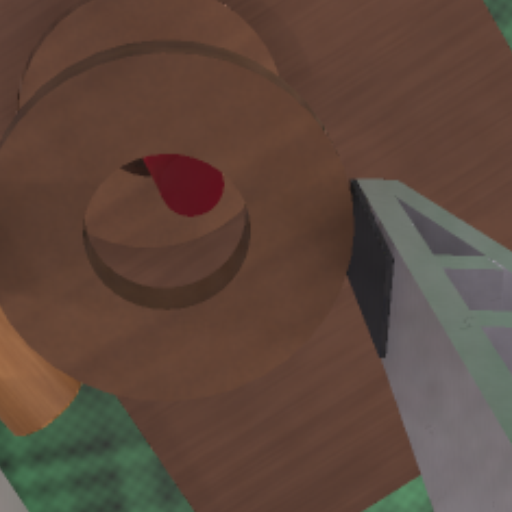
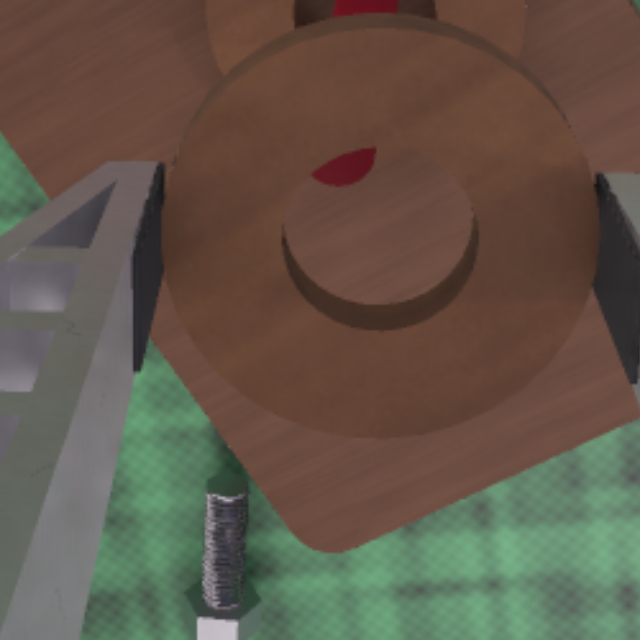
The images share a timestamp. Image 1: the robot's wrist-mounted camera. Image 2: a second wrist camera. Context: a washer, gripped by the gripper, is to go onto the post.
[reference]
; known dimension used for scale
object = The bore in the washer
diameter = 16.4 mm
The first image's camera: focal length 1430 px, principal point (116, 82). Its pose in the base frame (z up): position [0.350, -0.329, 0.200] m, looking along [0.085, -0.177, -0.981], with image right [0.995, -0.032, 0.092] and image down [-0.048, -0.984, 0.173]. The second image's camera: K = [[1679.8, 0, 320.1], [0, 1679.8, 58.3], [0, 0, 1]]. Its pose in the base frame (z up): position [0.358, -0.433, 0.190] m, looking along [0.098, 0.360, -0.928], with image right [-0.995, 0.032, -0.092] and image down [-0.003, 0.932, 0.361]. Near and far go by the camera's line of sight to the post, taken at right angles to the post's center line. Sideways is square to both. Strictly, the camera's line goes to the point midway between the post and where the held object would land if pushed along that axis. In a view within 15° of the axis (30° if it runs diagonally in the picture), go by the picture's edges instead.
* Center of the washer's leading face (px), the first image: (165, 213)
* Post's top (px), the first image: (192, 185)
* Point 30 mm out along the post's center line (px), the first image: (240, 266)
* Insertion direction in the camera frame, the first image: [-0.09, -0.17, 0.98]
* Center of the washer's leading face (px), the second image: (378, 217)
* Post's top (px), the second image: (337, 151)
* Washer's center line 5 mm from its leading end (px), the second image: (380, 238)
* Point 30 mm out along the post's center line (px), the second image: (304, 312)
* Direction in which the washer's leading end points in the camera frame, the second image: [0.00, -0.27, 0.96]
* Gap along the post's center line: 13 mm
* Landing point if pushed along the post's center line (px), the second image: (386, 156)
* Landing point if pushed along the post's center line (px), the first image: (150, 183)
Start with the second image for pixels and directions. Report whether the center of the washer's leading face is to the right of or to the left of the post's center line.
Right
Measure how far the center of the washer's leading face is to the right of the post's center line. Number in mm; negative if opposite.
+5
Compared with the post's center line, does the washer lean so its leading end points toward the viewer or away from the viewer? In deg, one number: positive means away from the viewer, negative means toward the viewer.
+6
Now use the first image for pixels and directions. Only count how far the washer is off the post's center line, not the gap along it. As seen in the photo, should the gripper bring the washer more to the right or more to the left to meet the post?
It should bring it more to the right.
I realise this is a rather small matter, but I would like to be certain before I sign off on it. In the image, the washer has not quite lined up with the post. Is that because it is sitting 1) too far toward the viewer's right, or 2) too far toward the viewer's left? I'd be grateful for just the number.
2
